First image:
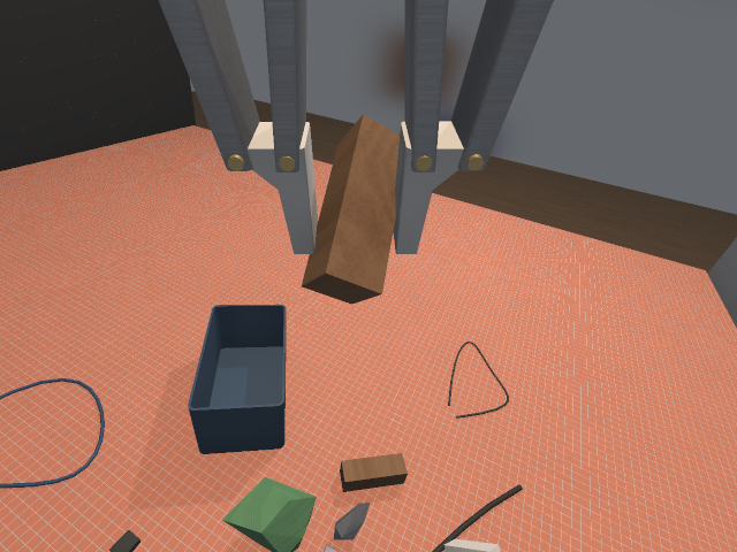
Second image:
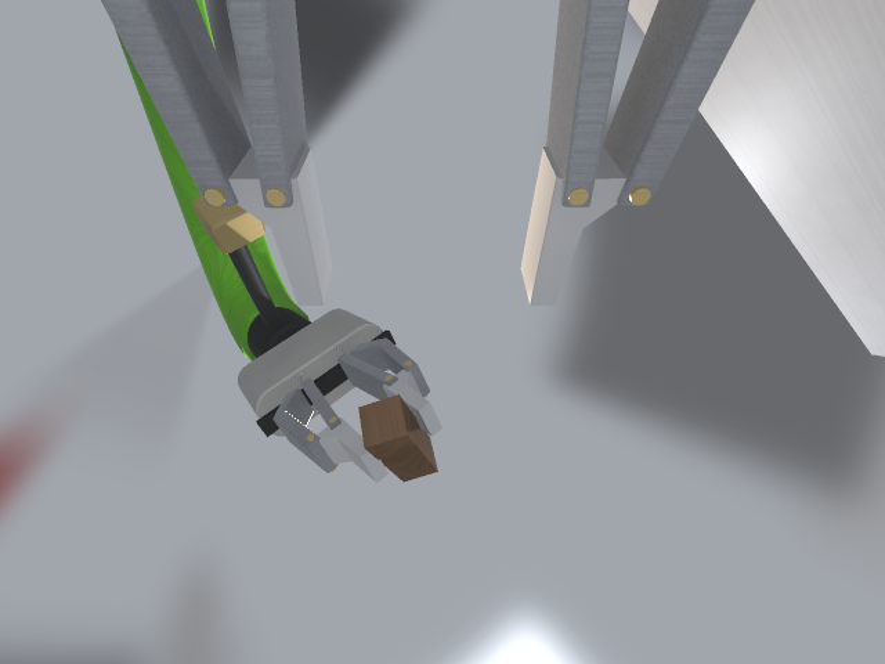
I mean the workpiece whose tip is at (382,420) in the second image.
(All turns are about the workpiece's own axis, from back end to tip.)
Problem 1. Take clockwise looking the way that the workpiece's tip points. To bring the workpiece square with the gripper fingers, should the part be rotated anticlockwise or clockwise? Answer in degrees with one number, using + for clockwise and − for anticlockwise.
29.2
